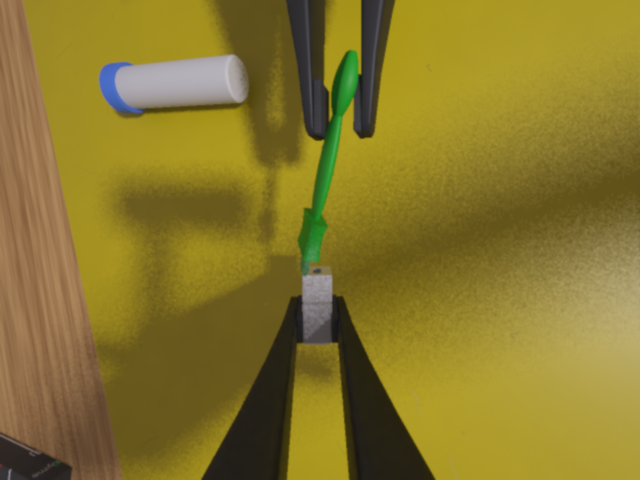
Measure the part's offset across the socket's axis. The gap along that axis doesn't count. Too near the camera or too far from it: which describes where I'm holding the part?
Too near the camera.

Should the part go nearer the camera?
No

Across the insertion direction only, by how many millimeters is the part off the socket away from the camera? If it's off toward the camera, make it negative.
-7 mm

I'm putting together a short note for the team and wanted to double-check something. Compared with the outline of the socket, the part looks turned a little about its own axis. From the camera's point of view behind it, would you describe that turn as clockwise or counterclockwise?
Counterclockwise

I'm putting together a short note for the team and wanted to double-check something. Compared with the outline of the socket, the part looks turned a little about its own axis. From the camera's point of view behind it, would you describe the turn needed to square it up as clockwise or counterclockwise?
Clockwise

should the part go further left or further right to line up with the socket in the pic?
further right

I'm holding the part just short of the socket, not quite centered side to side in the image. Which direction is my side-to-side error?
Leftward.

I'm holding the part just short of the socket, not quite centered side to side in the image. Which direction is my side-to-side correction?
Rightward.

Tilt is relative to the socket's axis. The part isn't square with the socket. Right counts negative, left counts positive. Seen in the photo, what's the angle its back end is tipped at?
-12°

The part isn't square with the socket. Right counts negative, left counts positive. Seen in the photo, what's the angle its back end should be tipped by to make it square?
12°

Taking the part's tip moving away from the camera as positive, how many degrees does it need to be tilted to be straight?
-15°

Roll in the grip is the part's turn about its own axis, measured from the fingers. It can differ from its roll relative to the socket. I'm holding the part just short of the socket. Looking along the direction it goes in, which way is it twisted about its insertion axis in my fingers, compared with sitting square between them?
Counterclockwise

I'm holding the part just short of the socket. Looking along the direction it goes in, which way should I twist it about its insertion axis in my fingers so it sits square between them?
Clockwise
